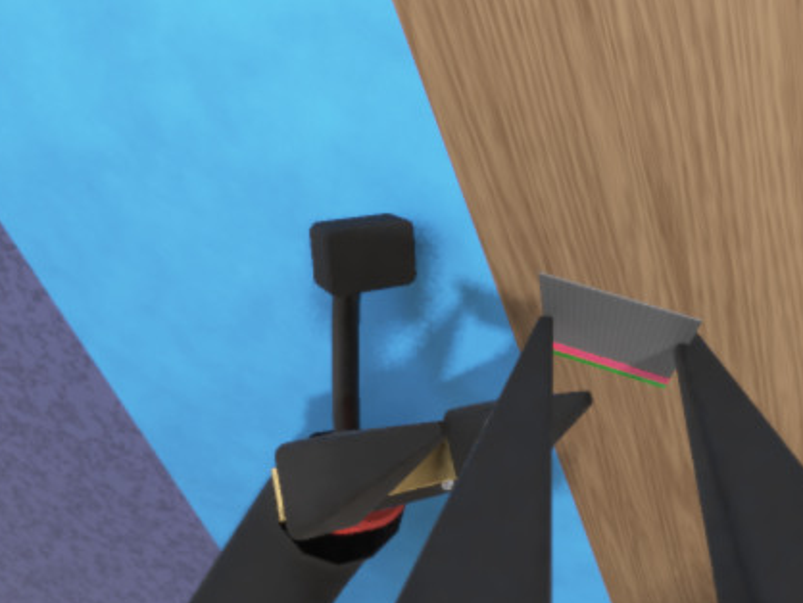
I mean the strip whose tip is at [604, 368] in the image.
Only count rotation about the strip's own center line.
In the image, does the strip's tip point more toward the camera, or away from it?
away
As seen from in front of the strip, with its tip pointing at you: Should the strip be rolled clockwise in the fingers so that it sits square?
yes
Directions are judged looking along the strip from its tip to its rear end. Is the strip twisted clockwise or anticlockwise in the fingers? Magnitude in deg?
18.4 degrees anticlockwise
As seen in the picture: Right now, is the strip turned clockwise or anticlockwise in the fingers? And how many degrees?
18.4 degrees clockwise
